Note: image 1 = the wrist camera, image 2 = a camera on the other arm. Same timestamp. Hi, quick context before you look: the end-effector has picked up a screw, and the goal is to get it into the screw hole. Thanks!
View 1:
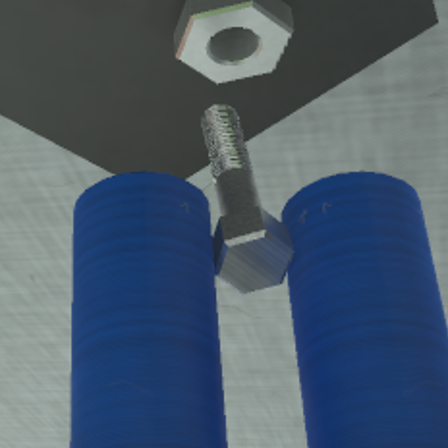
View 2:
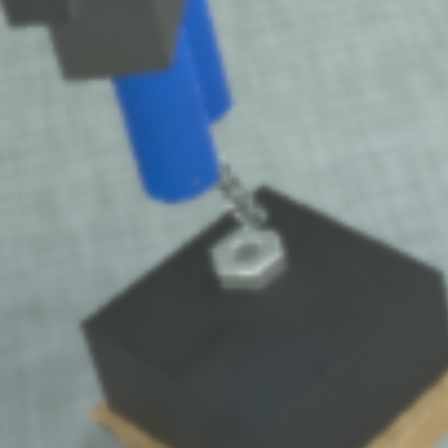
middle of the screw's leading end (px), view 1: [219, 119]
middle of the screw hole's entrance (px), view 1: [234, 46]
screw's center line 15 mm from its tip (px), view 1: [238, 198]
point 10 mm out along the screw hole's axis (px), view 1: [241, 119]
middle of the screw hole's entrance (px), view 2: [246, 249]
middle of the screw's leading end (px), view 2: [255, 220]
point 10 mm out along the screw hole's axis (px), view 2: [234, 203]
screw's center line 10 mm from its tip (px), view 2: [223, 178]
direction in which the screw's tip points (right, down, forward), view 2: [0.51, 0.75, 0.43]
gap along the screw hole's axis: 7.3 mm
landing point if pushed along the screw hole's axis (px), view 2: [264, 254]
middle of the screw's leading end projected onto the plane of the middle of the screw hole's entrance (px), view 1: [215, 67]
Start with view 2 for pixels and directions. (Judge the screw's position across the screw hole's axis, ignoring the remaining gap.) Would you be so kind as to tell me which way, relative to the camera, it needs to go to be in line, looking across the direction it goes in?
Away from the camera
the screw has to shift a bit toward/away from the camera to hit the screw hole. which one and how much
away, 2.5 mm
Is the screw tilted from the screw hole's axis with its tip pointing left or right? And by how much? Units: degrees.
20° right
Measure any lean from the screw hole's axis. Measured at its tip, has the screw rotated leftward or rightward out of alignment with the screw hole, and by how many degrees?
Rightward, 20°
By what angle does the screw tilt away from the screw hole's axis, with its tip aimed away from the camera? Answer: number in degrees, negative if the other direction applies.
-7
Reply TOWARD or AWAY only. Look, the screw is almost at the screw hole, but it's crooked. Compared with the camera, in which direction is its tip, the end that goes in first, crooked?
TOWARD
